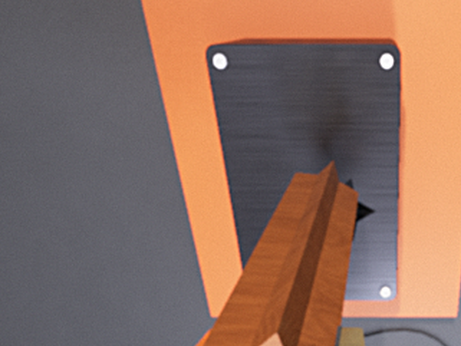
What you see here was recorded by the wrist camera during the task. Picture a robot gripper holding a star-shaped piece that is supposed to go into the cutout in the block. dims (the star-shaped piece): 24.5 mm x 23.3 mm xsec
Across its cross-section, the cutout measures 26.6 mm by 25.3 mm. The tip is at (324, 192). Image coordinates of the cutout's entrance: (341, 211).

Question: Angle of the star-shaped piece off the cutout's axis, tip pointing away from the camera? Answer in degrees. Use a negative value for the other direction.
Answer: 0
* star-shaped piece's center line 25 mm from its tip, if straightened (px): (317, 215)
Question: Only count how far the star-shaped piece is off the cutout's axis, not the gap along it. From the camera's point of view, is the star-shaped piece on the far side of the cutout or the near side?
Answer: The near side
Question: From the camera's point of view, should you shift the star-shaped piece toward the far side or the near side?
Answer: The far side
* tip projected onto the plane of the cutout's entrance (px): (329, 177)
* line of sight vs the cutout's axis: 20 degrees
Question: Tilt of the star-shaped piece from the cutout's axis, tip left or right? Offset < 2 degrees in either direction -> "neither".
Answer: neither
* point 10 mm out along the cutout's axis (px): (339, 219)
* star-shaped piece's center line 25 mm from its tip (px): (317, 215)
